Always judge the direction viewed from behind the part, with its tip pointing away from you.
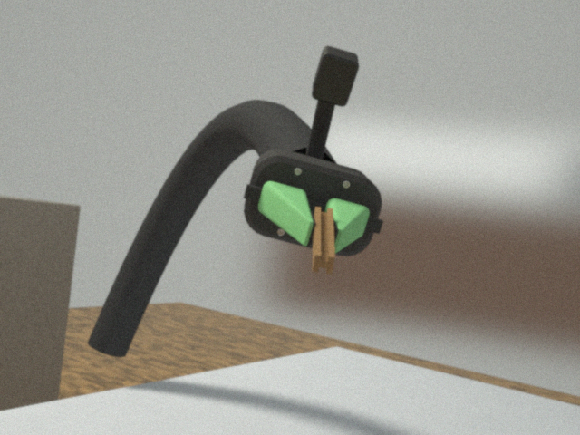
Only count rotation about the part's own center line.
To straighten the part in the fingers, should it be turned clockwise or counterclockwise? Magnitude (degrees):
9° counterclockwise
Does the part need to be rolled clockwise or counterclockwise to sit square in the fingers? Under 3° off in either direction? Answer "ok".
Counterclockwise
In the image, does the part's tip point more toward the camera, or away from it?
Toward
